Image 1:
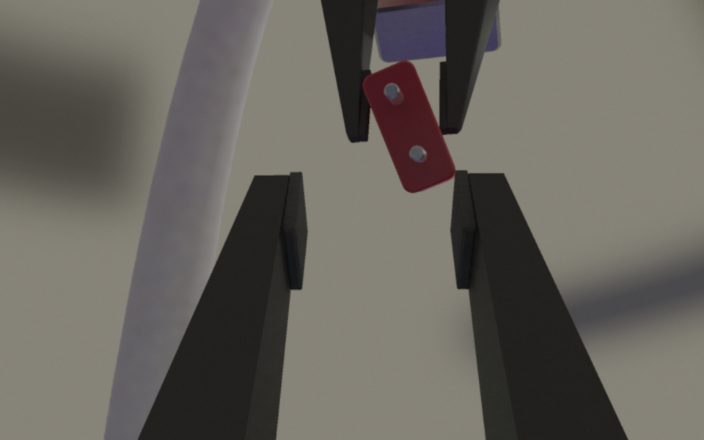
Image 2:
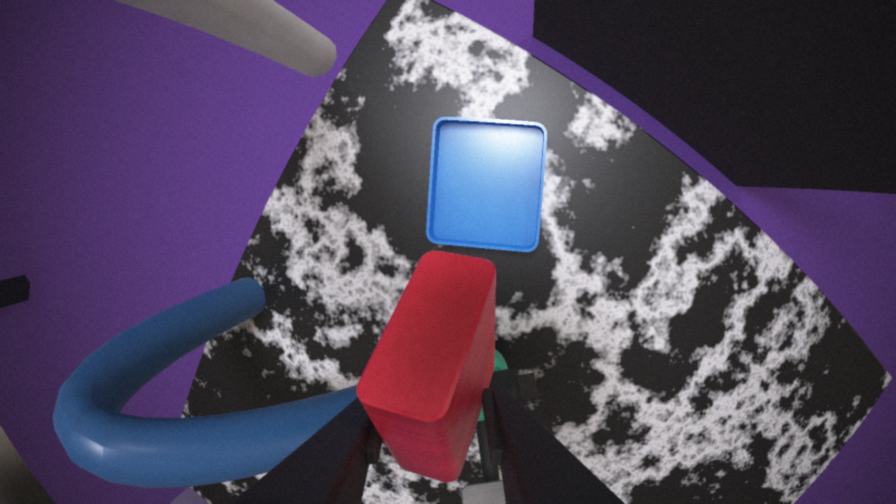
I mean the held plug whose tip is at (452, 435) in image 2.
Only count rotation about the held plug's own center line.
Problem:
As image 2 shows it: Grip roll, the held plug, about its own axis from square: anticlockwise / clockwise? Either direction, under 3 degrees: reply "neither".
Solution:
Clockwise
